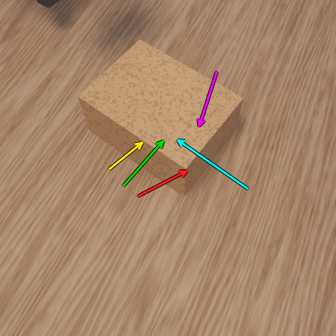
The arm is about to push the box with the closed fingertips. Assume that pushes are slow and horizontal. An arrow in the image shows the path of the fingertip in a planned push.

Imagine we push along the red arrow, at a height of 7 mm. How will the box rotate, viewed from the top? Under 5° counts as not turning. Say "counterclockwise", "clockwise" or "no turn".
counterclockwise
